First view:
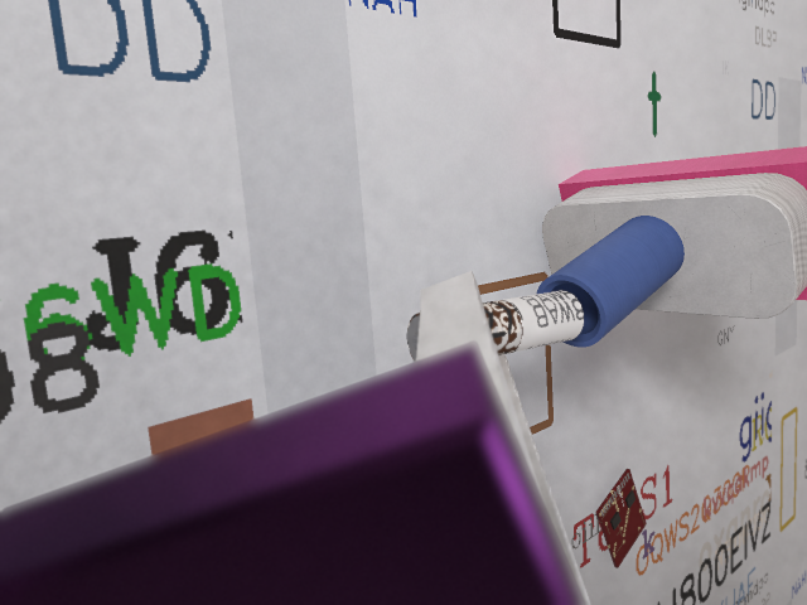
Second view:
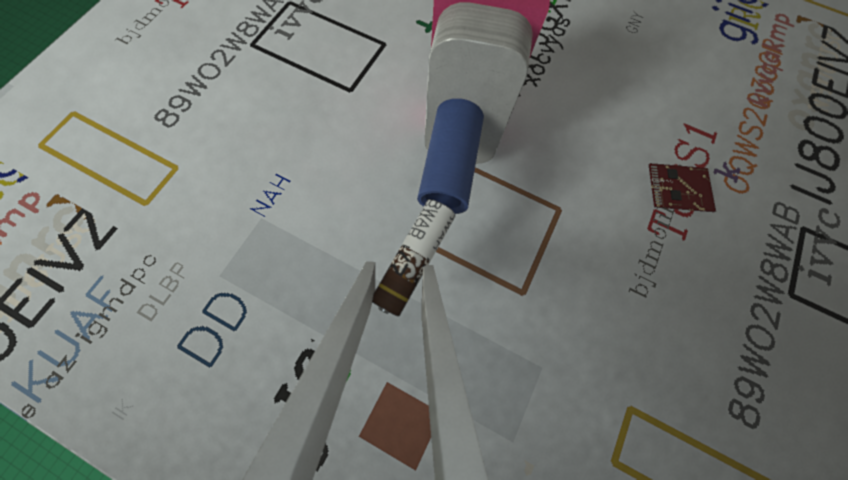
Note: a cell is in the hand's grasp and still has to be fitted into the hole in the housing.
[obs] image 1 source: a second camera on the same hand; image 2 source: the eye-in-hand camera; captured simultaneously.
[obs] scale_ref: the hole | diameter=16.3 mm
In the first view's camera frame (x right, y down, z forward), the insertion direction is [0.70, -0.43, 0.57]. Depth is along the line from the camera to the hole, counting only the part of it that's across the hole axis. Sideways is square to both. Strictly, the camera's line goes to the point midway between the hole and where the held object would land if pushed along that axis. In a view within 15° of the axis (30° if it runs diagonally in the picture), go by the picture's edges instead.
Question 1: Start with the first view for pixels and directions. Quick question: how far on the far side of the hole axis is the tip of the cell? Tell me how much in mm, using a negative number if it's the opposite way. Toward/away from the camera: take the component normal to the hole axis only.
0
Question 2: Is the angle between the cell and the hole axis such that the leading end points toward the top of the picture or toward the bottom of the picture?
Down
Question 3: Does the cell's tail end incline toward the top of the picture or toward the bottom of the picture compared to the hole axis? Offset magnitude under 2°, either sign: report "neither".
Up
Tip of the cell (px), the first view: (564, 315)
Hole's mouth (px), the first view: (569, 311)
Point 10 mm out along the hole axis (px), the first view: (549, 327)
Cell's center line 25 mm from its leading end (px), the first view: (499, 327)
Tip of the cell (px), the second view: (441, 208)
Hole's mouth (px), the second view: (442, 203)
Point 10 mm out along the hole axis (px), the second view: (438, 224)
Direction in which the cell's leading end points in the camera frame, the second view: [0.49, -0.86, 0.16]
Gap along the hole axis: 2 mm
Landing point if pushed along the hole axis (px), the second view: (442, 203)
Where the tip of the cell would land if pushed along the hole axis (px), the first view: (569, 311)
